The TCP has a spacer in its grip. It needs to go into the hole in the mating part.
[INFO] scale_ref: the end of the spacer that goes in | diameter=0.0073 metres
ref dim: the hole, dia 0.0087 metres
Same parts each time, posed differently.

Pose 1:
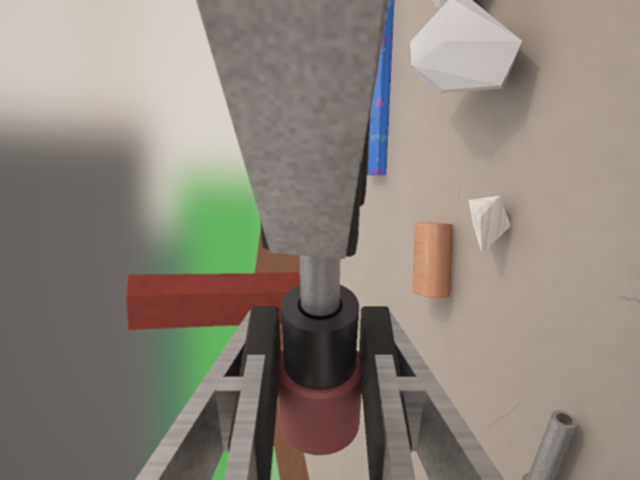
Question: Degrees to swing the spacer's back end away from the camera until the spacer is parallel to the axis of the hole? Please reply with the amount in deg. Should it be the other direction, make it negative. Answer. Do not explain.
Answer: 0
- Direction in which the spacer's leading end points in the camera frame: [0.00, 0.83, 0.56]

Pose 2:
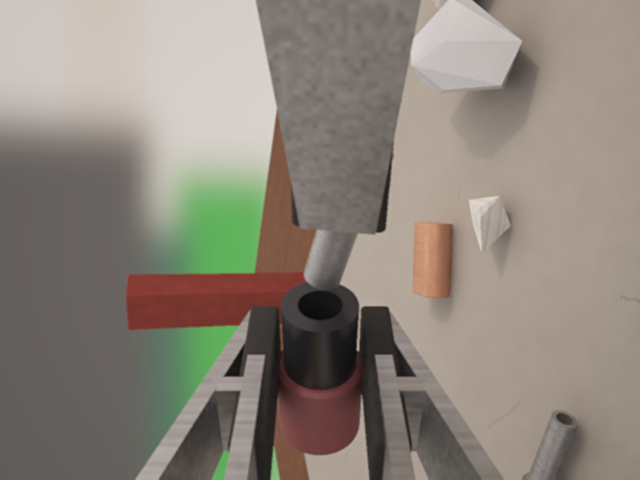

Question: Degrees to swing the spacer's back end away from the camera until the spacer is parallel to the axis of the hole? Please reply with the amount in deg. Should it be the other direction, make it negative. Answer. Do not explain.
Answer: 5
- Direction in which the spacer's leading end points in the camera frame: [-0.24, 0.76, 0.61]

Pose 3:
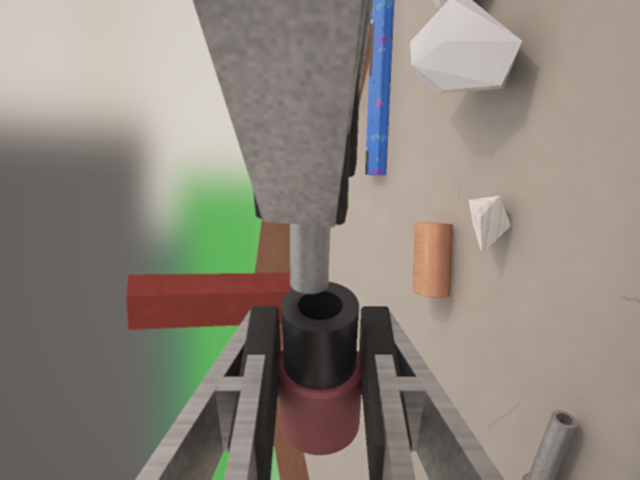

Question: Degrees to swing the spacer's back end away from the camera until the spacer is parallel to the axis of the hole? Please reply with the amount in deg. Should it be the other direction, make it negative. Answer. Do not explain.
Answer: -6
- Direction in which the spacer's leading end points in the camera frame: [-0.02, 0.88, 0.47]

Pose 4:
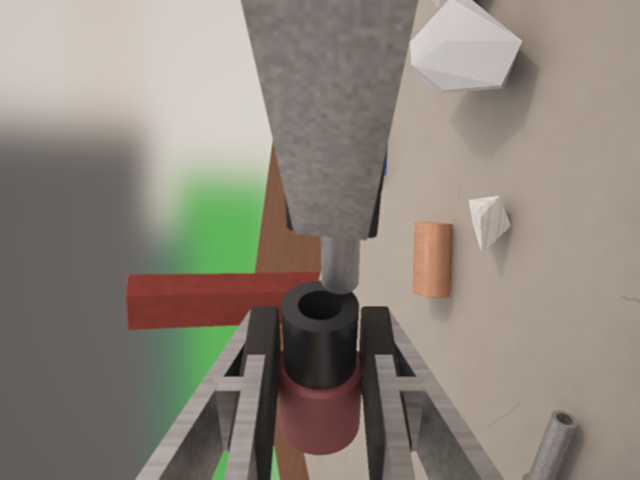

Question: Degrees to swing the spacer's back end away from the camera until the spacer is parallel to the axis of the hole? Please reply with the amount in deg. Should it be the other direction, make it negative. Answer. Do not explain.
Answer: 5
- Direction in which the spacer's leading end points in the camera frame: [0.02, 0.78, 0.62]

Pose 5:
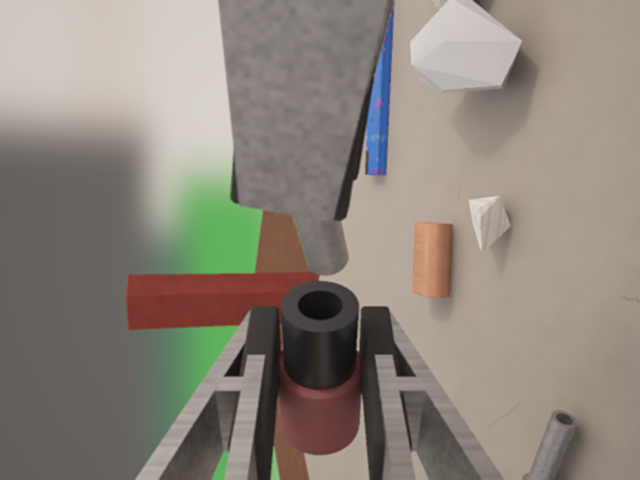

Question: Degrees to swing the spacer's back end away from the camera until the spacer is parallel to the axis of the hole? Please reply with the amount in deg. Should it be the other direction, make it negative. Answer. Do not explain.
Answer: 16
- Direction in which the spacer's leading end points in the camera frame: [0.17, 0.63, 0.76]

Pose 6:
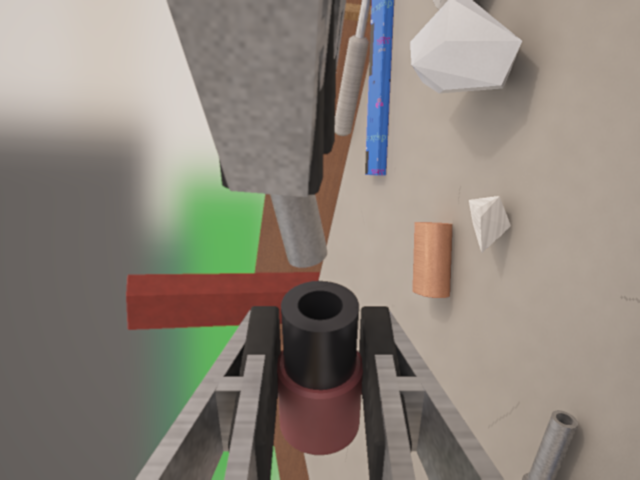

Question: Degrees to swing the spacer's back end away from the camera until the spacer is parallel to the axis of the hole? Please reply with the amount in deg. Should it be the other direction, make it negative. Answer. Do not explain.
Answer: -1
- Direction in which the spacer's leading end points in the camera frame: [0.19, 0.83, 0.53]

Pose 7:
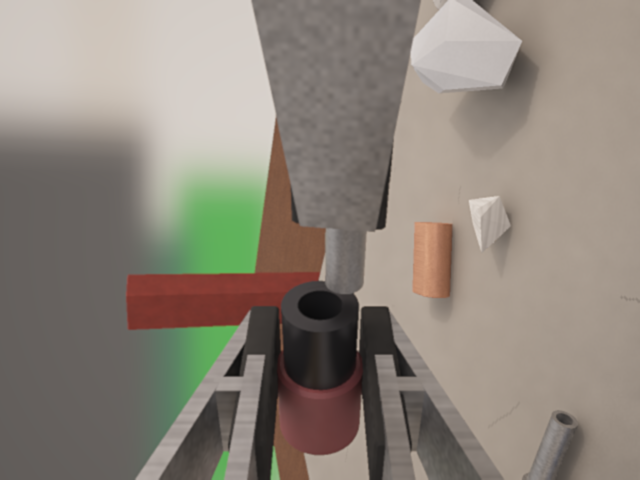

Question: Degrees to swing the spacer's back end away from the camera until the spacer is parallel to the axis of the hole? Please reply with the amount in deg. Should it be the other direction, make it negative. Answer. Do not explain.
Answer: -1
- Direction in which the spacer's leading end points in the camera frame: [0.00, 0.84, 0.55]

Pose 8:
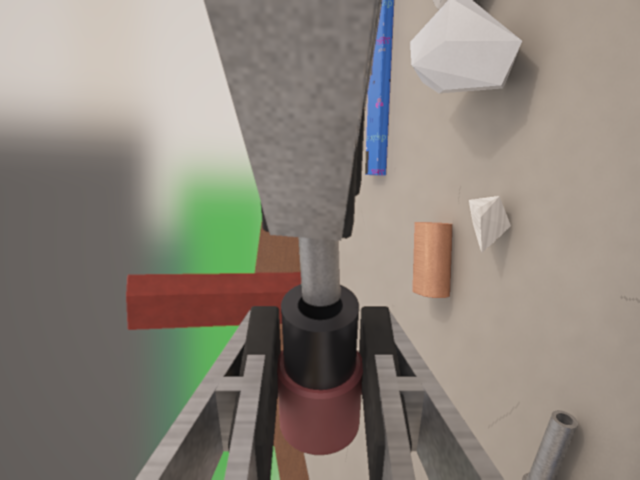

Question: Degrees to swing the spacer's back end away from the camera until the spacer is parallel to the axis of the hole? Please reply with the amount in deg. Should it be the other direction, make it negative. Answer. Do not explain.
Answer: -7
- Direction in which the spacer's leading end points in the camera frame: [0.04, 0.89, 0.46]
